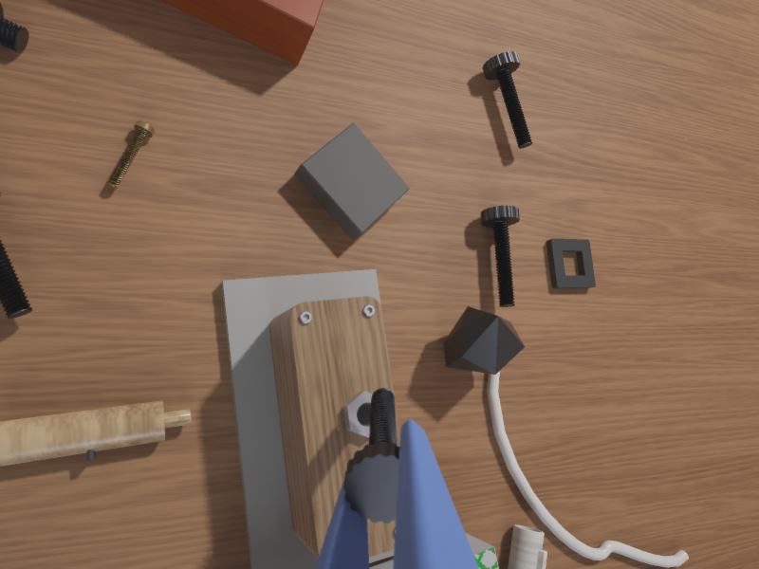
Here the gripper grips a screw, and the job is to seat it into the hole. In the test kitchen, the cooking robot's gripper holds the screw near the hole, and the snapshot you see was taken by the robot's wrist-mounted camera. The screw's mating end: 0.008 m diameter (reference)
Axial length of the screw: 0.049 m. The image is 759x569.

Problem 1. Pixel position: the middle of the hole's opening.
[367, 414]

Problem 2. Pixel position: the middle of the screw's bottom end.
[382, 398]

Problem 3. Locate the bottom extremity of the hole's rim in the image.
[366, 426]

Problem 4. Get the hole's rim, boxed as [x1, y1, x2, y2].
[356, 402, 378, 426]

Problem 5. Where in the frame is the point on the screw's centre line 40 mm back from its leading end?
[383, 468]

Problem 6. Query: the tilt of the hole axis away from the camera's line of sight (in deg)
22°

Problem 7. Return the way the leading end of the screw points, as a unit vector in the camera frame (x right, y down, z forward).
[0.01, -0.24, 0.97]

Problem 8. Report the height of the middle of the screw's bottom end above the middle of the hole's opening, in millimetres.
12 mm

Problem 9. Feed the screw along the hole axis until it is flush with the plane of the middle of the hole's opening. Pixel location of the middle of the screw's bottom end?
[370, 397]

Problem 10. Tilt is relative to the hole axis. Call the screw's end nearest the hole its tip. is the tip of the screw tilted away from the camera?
yes

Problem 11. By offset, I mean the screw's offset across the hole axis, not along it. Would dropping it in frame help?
Yes

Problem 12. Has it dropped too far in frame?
No
